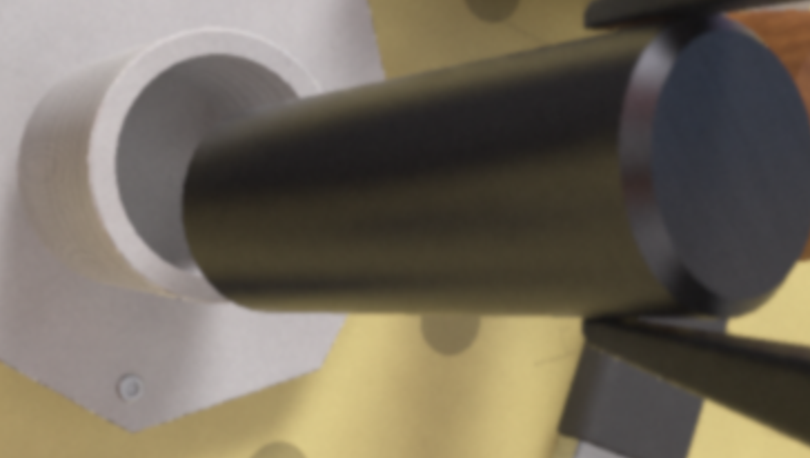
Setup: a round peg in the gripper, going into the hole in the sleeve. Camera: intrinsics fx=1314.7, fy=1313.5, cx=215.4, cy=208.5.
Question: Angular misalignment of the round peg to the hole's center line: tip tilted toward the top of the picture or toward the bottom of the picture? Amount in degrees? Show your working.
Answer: Tip at [260, 210]
50 mm back along its center line: [546, 182]
If it were straight, that would be at [472, 215]
The difference has a component of 30.7 px toward the top of the picture
At about 10.03 px/mm, that's 30.7 / 10.03 = 3.1 mm
Its back end leans asin(3.1 / 50) = 4° that way, so its tip points toward the bottom of the picture
Answer: 4° down
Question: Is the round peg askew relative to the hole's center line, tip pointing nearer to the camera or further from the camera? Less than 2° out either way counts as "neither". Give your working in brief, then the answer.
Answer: Tip at [260, 210]
50 mm back along its center line: [546, 182]
If it were straight, that would be at [472, 215]
The difference has a component of 80.5 px further from the camera
At about 8.42 px/mm, that's 80.5 / 8.42 = 9.6 mm
Its back end leans asin(9.6 / 50) = 11° that way, so its tip points nearer to the camera
Answer: Nearer
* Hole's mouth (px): [221, 166]
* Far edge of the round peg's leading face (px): [330, 209]
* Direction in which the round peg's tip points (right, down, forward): [-0.55, 0.06, 0.83]
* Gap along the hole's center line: 13.1 mm
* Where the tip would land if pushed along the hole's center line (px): [222, 209]
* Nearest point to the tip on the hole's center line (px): [260, 163]
